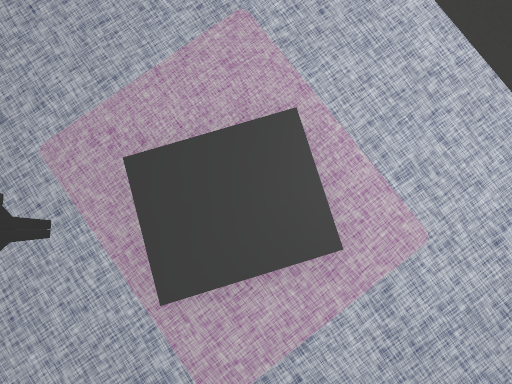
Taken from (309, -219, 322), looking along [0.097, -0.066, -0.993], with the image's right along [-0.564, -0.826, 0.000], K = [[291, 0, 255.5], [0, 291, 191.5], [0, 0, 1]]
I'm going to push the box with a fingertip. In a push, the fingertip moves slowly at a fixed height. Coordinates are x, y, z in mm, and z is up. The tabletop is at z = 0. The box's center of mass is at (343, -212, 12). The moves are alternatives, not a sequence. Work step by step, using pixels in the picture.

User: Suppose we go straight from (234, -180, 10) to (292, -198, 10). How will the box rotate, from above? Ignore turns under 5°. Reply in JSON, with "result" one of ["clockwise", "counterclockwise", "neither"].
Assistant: Center of mass: (232, 203)
Path: (265, 308) to (248, 250)
Looking along the push, its line passes 3 mm right of the center of mass.
That leaves almost no lever to turn it.
Answer: {"result": "neither"}

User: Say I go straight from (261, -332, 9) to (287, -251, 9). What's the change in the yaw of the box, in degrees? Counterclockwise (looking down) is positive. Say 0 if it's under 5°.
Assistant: Center of mass: (232, 203)
Path: (367, 203) to (292, 226)
Looking along the push, its line passes 42 mm left of the center of mass.
Pushing on the left turns it clockwise.
Answer: -13
